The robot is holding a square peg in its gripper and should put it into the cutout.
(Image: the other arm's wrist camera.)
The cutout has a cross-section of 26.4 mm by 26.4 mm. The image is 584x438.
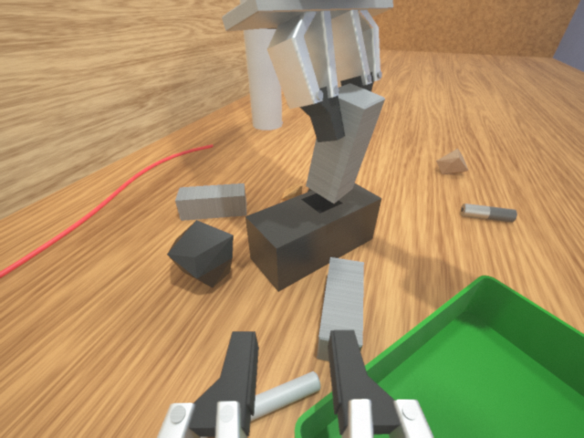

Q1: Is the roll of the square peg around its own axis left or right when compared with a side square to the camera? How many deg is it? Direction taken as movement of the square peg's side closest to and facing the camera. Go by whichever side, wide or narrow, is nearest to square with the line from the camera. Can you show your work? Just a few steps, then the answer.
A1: Across its leading end, its midline runs from (316, 180) to (342, 196)
Square to the camera, that would run from (313, 184) to (344, 192)
So it's rolled about 25° left
=> Left, 25°

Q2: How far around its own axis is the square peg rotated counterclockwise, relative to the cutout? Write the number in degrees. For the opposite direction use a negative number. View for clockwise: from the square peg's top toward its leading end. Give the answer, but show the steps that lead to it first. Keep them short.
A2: Across its leading end, its midline runs from (316, 180) to (342, 196)
Matched to the cutout, that would run from (319, 179) to (339, 197)
So it's rolled about 15° counterclockwise
=> 15

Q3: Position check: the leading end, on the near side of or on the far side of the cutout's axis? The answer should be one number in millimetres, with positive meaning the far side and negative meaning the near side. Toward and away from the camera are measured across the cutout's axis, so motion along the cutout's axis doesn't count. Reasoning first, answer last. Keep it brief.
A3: Leading end at (329, 188), cutout at (321, 201)
Gap along the axis ≈ 26.3 mm
Pushed straight in, it lands at (326, 215)
Its miss has a component of 14.3 px to the near side
Scale that way ≈ 0.67 px/mm
Offset = 14.3 / 0.67 = 21.3 mm
=> -21.3

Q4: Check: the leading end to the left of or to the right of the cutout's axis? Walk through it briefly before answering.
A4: Leading end at (329, 188), cutout at (321, 201)
Gap along the axis ≈ 26.3 mm
Pushed straight in, it lands at (326, 215)
Its miss has a component of 6.0 px right
Scale that way ≈ 1.18 px/mm
Offset = 6.0 / 1.18 = 5.1 mm
=> Right

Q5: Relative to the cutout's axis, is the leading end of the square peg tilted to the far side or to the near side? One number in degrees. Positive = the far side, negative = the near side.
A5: 6

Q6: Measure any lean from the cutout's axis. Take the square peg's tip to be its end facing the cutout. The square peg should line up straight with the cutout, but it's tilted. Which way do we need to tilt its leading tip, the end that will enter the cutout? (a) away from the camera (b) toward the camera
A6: b

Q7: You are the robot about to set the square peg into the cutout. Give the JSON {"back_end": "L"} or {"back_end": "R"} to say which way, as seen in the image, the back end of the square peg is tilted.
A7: {"back_end": "R"}

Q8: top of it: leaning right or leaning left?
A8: right
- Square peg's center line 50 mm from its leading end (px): (346, 127)
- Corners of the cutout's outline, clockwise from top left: (300, 199), (323, 190), (343, 203), (319, 213)
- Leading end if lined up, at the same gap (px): (323, 174)
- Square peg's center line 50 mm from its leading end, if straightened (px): (335, 123)
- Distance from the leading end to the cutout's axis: 21.9 mm
